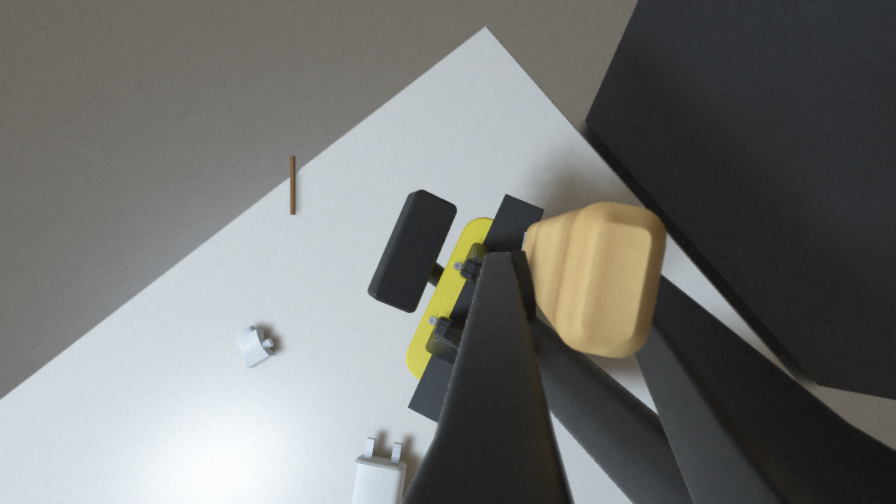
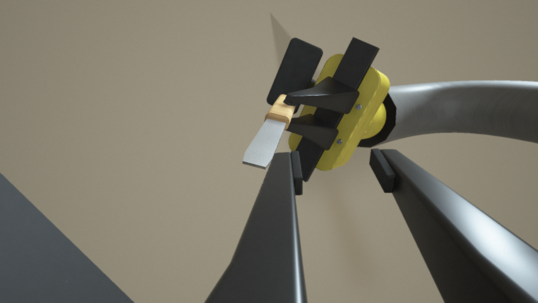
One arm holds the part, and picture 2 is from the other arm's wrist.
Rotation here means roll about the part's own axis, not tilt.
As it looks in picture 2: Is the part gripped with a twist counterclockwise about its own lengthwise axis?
Yes
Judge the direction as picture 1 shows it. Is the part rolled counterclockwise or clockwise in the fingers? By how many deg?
Clockwise, 11.9 deg
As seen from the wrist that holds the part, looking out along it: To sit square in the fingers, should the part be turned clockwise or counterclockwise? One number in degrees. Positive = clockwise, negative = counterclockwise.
-11.9
